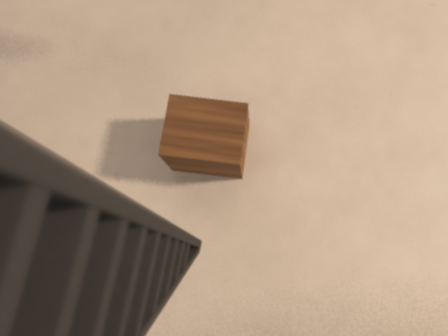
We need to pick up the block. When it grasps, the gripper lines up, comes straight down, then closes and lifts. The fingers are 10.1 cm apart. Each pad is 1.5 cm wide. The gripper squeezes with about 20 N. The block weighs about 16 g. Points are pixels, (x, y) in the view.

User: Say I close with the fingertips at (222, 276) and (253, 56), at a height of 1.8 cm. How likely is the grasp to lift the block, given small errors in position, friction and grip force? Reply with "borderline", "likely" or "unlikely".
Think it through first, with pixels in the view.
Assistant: Way in: clear.
The fingers overlap it by 1.0 cm from their tips.
Width at the pads: 2.7 cm
Once gripped, the pads press on it head-on.
Weight: about 16 g
Center of mass: (208, 138), 1.4 cm horizontally from the middle of where it's gripped
The pads can hold that.
Answer: likely
